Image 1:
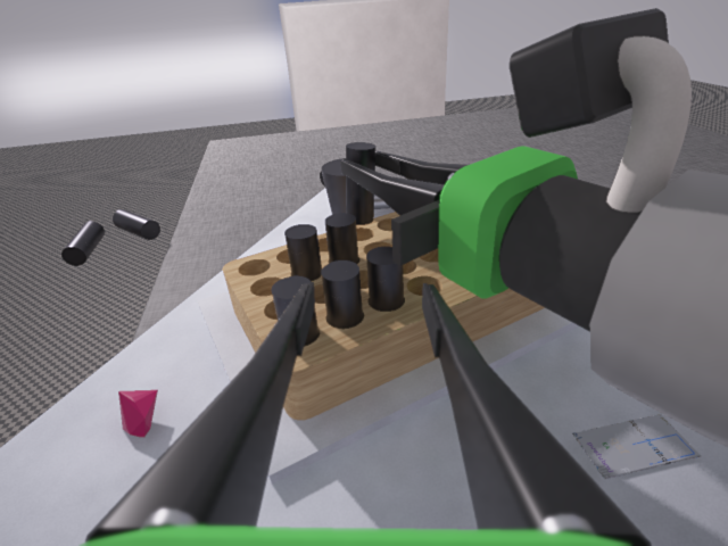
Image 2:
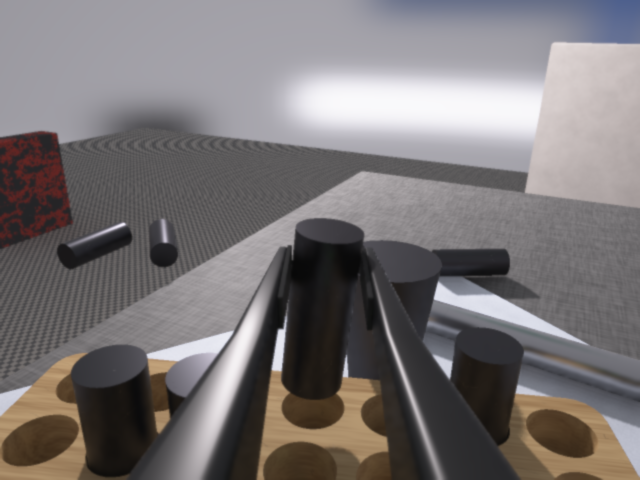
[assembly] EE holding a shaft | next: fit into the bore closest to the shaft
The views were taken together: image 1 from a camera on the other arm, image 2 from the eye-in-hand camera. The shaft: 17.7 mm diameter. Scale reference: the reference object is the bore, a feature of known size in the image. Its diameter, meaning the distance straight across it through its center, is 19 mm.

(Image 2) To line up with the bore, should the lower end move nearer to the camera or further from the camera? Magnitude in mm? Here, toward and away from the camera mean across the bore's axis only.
further, 2 mm
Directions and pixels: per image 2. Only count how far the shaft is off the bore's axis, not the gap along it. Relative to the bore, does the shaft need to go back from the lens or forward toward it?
Back from the lens, 2 mm.
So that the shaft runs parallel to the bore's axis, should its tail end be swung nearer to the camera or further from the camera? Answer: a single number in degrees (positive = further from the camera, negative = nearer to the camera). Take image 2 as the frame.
0
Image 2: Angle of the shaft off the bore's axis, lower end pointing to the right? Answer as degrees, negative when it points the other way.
-5
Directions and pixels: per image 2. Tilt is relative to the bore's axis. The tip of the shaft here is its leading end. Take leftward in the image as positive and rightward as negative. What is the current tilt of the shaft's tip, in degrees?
5°
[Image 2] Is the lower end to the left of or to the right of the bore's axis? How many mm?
left, 1 mm
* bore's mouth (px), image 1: [359, 234]
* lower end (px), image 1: [360, 219]
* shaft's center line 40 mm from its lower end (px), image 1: [360, 156]
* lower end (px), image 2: [311, 379]
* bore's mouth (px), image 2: [312, 406]
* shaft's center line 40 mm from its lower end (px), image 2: [327, 253]
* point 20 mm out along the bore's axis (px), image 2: [314, 350]
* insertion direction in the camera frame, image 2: [-0.02, 0.93, 0.37]
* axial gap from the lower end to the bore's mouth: 11 mm
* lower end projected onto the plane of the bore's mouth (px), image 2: [310, 411]
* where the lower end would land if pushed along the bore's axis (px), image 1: [361, 235]
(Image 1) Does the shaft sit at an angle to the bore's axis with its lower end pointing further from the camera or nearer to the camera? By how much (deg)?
nearer, 3°
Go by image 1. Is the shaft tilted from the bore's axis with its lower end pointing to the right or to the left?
left
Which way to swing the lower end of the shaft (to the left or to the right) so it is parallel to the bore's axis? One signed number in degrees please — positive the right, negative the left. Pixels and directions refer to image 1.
4
